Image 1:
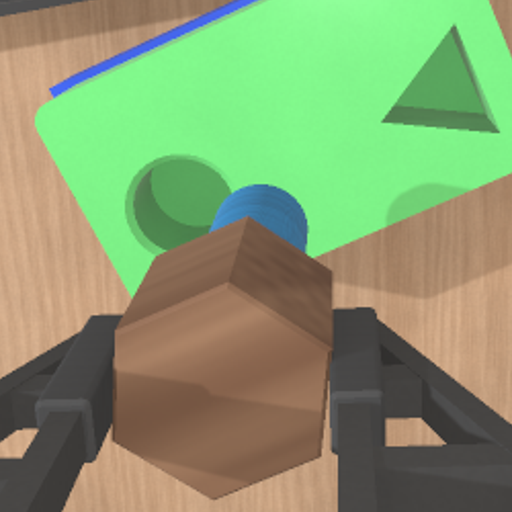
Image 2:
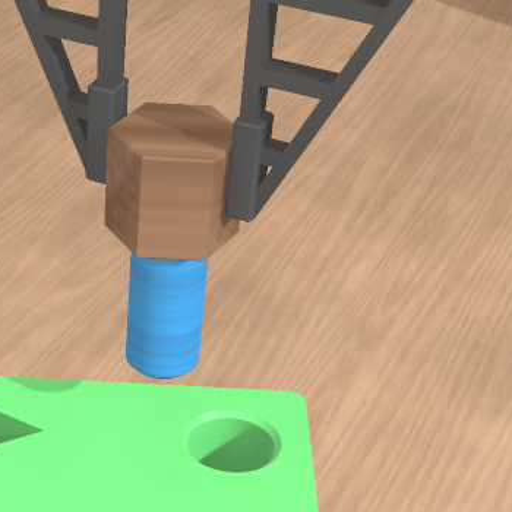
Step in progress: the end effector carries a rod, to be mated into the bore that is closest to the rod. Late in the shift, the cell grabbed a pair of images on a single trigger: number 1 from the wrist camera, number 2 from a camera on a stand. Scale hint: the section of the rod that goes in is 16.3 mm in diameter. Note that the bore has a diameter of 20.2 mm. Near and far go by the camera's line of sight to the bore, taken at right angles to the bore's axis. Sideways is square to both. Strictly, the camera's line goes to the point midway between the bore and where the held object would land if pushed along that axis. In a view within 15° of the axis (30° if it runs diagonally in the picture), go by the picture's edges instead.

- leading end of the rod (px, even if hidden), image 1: (261, 226)
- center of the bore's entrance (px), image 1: (182, 209)
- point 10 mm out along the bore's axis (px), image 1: (173, 227)
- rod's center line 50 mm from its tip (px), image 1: (225, 374)
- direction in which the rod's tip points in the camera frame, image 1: [-0.02, -0.25, 0.97]
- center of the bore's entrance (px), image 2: (231, 440)
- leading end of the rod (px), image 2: (162, 360)
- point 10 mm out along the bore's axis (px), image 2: (235, 405)
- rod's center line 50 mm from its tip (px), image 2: (177, 153)
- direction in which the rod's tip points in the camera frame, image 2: [-0.05, 0.75, 0.66]
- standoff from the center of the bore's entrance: 18.2 mm
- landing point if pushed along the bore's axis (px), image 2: (157, 425)
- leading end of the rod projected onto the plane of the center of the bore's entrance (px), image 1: (269, 193)

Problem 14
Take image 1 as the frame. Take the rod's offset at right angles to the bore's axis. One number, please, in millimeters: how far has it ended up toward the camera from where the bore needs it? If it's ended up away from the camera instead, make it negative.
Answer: +9.5 mm

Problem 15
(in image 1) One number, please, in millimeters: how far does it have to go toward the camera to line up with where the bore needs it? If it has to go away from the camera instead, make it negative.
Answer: -9.5 mm

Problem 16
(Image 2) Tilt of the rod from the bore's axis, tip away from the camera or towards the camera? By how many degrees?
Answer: 0°
